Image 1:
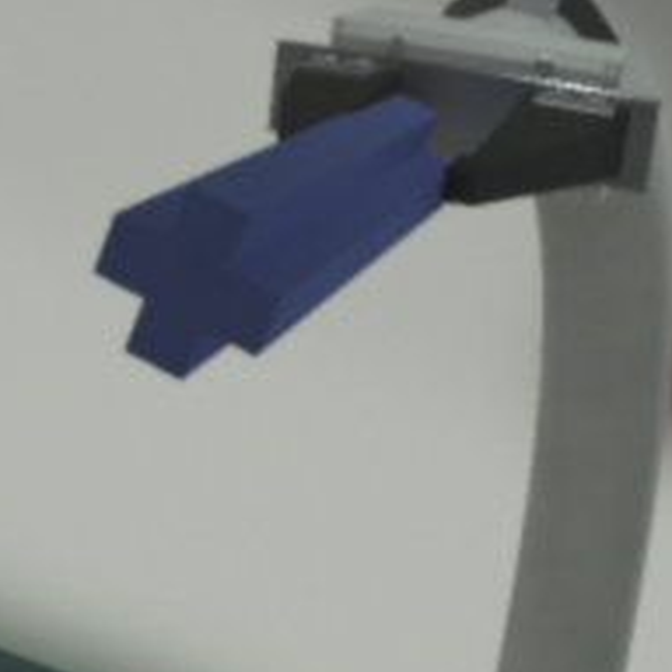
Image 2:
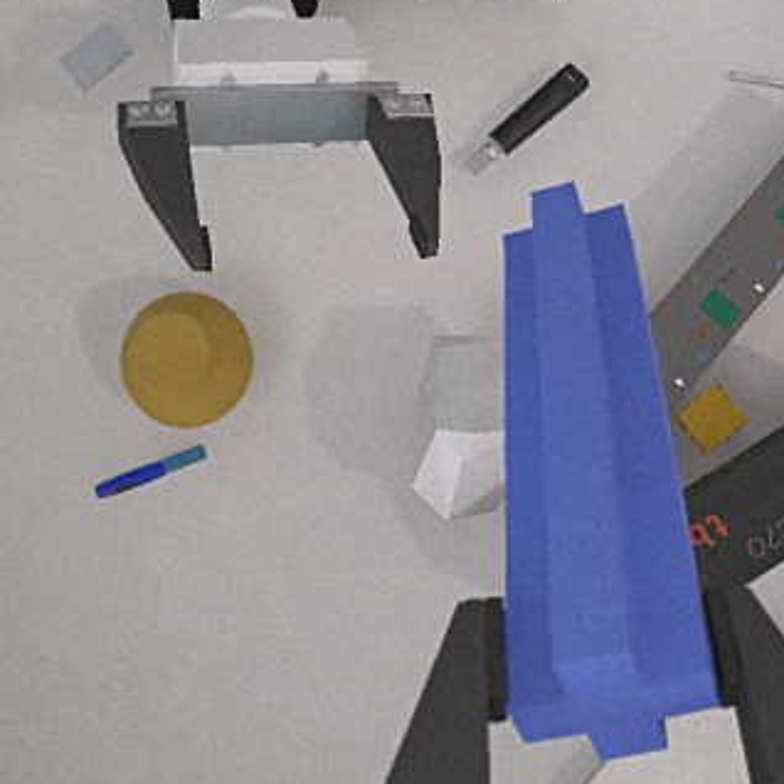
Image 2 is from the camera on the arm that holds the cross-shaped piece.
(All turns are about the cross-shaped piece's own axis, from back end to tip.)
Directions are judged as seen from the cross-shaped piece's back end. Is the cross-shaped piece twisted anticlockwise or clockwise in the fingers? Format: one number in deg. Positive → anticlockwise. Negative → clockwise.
17

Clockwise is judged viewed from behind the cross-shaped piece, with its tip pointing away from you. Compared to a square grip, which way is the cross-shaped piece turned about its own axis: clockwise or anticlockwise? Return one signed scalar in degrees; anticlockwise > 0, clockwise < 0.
17

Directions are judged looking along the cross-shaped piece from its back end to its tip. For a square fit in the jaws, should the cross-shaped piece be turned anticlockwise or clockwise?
Clockwise

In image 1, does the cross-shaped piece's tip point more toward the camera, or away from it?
Toward
